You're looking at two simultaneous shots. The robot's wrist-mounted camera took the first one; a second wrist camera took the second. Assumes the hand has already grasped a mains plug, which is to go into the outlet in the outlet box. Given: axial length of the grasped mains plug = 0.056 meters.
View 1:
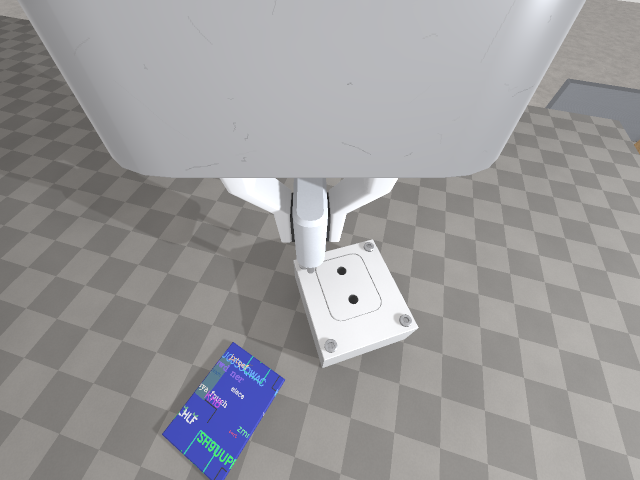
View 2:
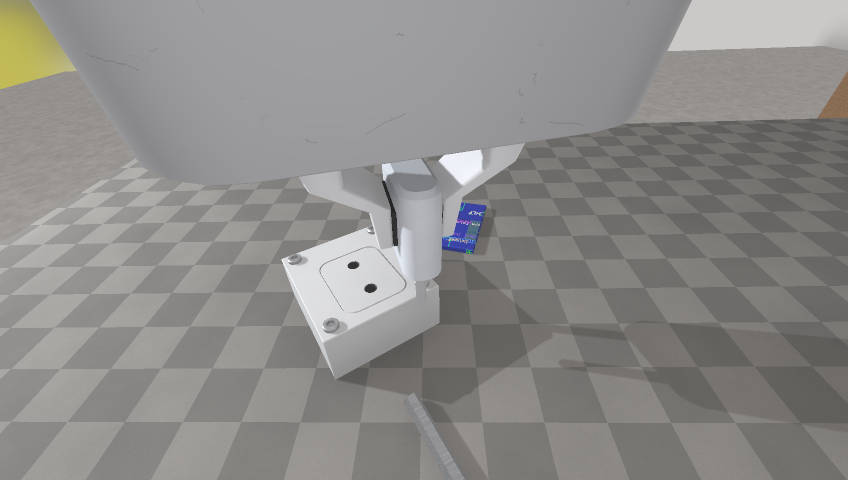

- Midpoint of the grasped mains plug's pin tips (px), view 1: (310, 256)
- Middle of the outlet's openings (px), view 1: (347, 284)
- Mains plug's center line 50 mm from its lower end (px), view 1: (310, 200)
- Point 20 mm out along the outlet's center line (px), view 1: (351, 269)
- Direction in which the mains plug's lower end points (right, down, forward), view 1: [-0.02, 0.57, 0.82]
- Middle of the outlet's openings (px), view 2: (361, 276)
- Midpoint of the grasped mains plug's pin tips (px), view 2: (415, 284)
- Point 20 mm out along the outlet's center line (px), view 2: (355, 242)
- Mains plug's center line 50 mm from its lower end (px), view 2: (410, 183)
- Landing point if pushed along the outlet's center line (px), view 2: (415, 290)
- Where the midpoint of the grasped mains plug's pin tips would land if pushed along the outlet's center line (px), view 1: (310, 259)
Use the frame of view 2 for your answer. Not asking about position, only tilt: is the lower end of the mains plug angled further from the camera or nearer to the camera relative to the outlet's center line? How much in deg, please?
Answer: Further, 1.0 deg
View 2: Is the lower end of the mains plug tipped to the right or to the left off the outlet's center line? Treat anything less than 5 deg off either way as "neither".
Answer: neither
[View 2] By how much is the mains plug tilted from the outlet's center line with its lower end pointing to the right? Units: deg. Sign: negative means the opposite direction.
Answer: -0.5
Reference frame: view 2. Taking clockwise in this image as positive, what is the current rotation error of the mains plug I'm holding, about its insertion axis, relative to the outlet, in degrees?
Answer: +16.4°
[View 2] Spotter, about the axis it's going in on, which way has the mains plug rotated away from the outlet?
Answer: Clockwise
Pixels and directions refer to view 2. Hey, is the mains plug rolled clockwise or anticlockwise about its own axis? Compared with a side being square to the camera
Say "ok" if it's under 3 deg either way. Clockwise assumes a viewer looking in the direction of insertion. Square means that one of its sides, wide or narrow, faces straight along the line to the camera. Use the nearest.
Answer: Anticlockwise
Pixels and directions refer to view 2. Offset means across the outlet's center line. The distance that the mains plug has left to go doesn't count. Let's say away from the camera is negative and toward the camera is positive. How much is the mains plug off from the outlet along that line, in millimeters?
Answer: +14.5 mm
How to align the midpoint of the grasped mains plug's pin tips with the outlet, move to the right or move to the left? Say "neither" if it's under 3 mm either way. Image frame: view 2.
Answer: Left
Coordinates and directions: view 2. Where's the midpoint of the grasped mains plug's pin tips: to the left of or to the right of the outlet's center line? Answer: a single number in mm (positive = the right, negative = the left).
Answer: 23.4
